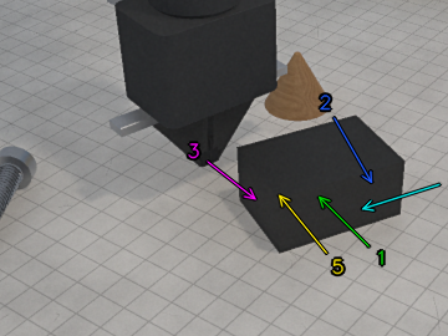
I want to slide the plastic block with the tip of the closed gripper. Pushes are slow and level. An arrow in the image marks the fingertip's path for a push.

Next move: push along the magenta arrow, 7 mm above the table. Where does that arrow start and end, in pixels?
From (207, 161) to (254, 198)

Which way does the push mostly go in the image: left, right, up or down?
right

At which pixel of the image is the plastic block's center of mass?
(319, 181)

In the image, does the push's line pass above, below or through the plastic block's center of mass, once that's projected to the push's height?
Below it

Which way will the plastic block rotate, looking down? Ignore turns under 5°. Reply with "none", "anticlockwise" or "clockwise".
anticlockwise
